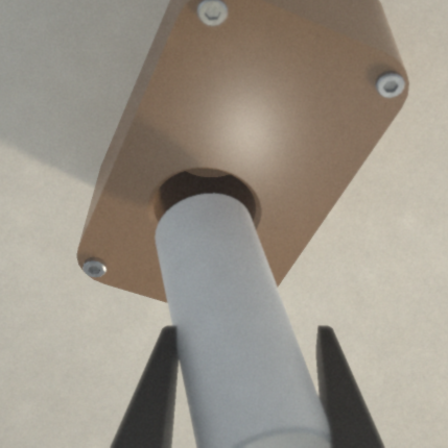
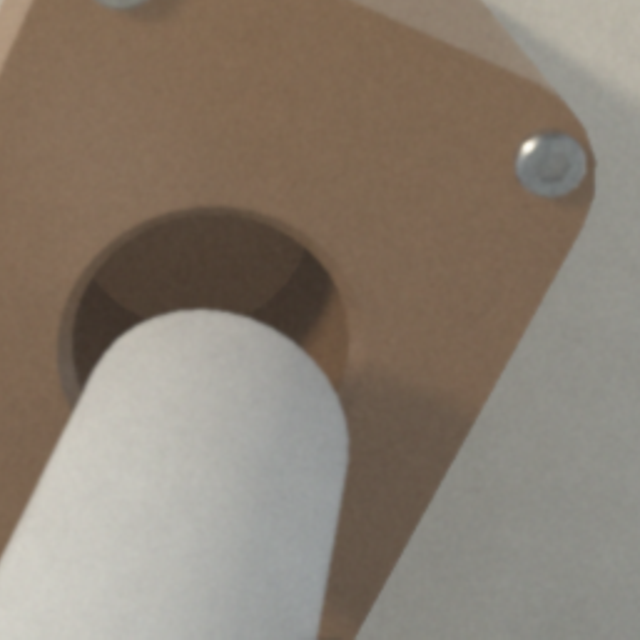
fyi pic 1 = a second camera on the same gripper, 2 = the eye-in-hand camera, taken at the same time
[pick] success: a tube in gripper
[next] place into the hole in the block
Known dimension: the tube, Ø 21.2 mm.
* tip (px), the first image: (204, 232)
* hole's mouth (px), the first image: (204, 212)
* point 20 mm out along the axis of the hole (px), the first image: (199, 276)
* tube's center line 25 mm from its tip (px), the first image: (229, 319)
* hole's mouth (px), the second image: (211, 351)
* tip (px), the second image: (213, 434)
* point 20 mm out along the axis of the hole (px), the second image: (230, 483)
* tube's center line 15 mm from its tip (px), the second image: (177, 544)
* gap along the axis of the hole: 9.2 mm
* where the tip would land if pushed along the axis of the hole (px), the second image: (206, 377)
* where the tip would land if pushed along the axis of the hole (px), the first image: (206, 204)

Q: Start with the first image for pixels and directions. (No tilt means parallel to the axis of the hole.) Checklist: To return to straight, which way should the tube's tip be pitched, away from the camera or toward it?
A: The tip should be pitched 2° toward the camera.

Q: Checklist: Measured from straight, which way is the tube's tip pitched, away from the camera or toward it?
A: The tip is pitched 2° away from the camera.

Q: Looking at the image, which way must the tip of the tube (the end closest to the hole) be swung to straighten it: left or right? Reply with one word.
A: right

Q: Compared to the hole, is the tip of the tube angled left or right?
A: Left.

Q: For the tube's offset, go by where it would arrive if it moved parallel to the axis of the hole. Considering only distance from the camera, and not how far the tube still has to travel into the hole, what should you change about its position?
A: Move it farther from the camera

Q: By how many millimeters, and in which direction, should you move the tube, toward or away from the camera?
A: 2.4 mm away from the camera

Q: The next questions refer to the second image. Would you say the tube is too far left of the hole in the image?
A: Yes
